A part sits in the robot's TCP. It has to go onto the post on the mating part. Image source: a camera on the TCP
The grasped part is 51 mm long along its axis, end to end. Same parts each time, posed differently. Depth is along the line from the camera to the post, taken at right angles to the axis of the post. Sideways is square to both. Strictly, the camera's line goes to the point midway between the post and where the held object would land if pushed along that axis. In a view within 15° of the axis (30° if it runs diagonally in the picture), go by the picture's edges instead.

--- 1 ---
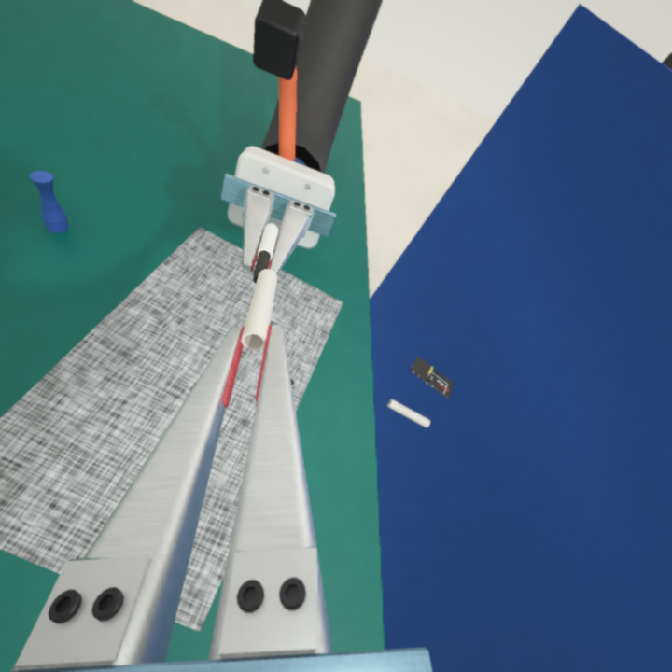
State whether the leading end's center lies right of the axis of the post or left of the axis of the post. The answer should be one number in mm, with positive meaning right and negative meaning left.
4.4
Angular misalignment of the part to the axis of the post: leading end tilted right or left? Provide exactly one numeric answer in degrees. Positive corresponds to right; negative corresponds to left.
0
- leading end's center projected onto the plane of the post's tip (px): [268, 274]

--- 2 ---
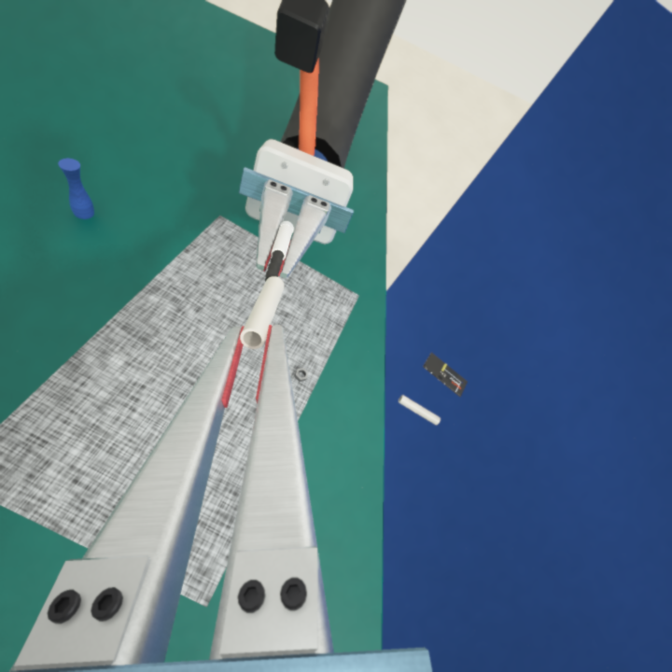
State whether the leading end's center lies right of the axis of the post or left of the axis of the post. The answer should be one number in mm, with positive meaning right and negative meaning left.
2.8
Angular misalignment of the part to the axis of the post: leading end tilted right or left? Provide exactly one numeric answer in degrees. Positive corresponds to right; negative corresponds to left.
3
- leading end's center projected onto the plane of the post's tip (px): [276, 279]

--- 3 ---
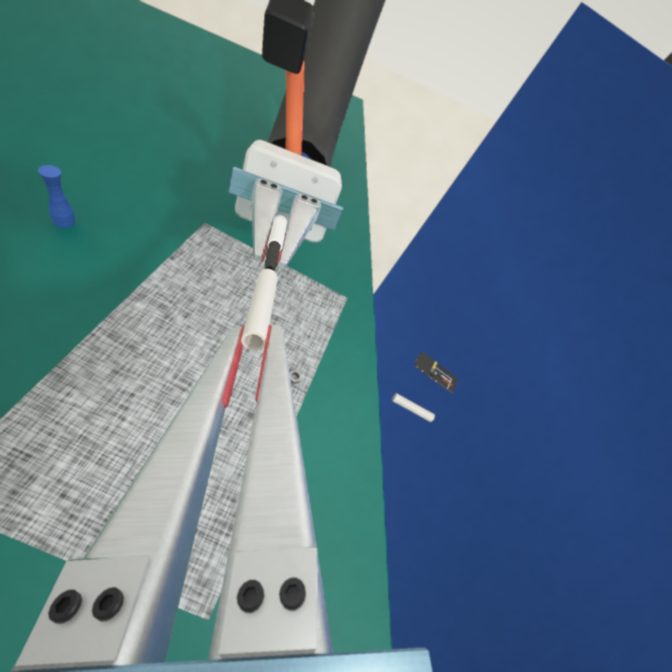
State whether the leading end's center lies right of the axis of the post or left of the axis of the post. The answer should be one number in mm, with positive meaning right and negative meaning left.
0.0
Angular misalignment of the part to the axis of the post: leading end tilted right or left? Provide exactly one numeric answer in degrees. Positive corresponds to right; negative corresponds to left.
0
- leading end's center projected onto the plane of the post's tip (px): [269, 269]

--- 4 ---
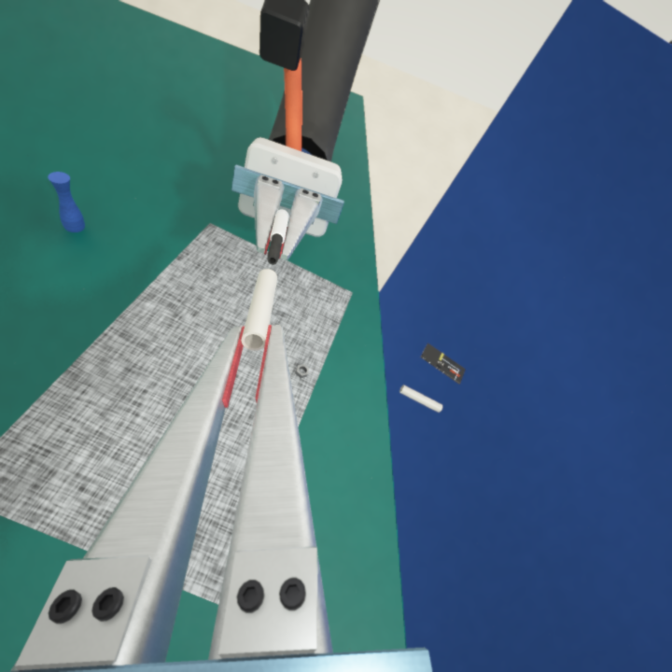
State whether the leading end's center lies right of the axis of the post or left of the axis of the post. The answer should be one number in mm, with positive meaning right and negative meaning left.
-0.6
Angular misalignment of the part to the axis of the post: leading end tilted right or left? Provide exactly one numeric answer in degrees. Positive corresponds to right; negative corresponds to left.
0
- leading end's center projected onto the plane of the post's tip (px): [271, 262]
